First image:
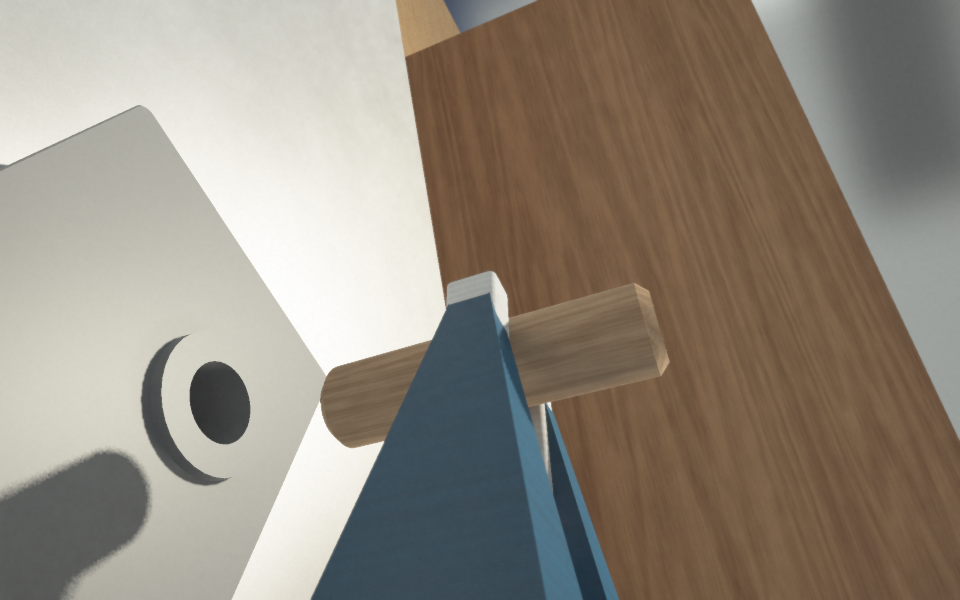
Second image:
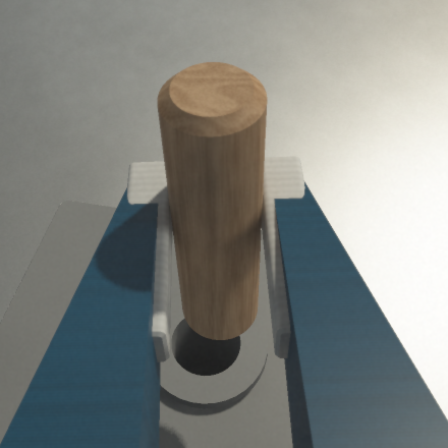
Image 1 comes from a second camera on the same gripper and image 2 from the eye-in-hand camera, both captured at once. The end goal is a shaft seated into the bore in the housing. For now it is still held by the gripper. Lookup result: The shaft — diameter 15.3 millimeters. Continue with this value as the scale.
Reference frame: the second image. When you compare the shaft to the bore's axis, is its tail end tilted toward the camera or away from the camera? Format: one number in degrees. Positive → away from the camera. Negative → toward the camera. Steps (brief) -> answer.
Tip at [220, 309]
50 mm back along its center line: [213, 135]
If it were straight, that would be at [212, 132]
The difference has a component of 2.9 px toward the camera
At about 4.67 px/mm, that's 2.9 / 4.67 = 0.6 mm
Its tail end leans asin(0.6 / 50) = 1° that way, so its tip points away from the camera
=> -1
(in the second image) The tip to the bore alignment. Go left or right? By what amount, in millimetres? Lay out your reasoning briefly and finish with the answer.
Tip at [220, 309], bore at [205, 342]
Gap along the axis ≈ 25.6 mm
Pushed straight in, it lands at [222, 366]
Its miss has a component of 15.1 px right
Scale that way ≈ 4.21 px/mm
Offset = 15.1 / 4.21 = 3.6 mm
=> left, 3.6 mm
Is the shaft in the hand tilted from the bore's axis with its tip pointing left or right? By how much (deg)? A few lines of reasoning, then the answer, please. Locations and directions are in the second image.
Tip at [220, 309]
50 mm back along its center line: [213, 135]
If it were straight, that would be at [212, 132]
The difference has a component of 0.2 px right
At about 6.78 px/mm, that's 0.2 / 6.78 = 0.0 mm
Its tail end leans asin(0.0 / 50) = 0° that way
=> 0 deg
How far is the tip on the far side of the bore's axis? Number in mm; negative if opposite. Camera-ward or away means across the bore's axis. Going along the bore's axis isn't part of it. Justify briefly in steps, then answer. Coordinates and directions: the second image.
The second image: tip at [220, 309], bore at [205, 342]
The first image: tip at [338, 408], bore at [221, 402]
Let g be the gap along the axis, d the offset away from the second image's camera, and s the offset to the right in the second image
s ≈ 3.6 mm
In the second image it looks 6.1 mm out along the axis: 0.46 g + 0.89 d - 0.02 s = 6.1
In the first image it looks 18.6 mm out along the axis: 0.77 g + 0.43 d + 0.46 s = 18.6
Solving: g = 25.5 mm, d = -6.2 mm
=> -6.2
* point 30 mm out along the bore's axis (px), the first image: [353, 364]
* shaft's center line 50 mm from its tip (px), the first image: [603, 340]
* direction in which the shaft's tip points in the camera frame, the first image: [-0.93, 0.27, 0.26]
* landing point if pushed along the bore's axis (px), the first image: [225, 439]
